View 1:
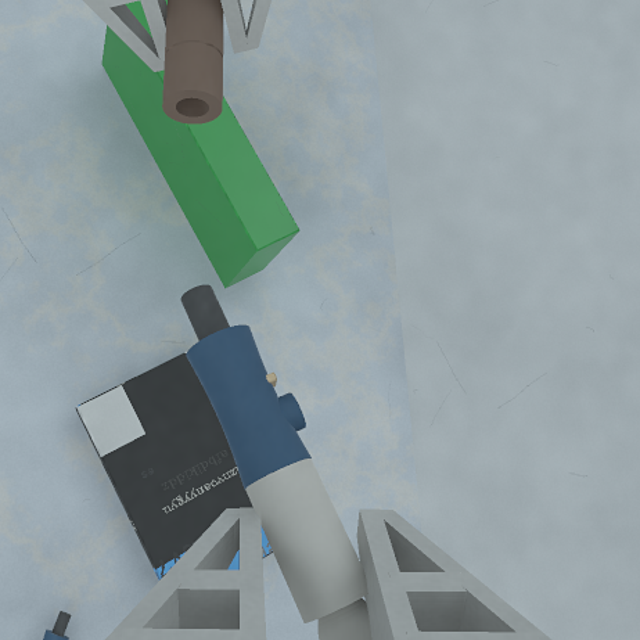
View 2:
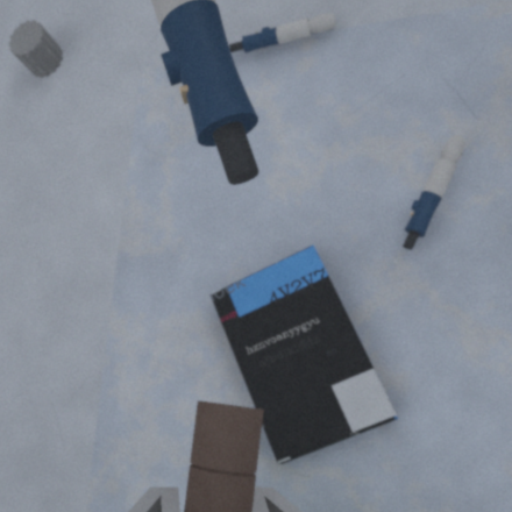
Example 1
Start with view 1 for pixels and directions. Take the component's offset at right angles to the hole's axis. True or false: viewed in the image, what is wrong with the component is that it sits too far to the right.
True
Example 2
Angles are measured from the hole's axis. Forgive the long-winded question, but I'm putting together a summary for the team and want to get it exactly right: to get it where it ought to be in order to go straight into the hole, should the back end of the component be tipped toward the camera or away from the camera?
Away
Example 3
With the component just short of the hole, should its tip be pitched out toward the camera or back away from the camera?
Out toward the camera
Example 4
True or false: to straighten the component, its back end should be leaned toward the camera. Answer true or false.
false
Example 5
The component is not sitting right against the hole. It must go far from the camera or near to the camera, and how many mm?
Far from the camera, by 3.9 mm.
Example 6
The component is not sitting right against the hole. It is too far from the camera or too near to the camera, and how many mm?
Too near to the camera, by 3.9 mm.
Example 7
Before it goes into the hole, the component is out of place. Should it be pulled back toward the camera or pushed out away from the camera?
Pushed out
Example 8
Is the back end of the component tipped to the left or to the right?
right
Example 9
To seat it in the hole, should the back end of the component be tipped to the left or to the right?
left
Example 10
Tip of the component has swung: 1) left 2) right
1
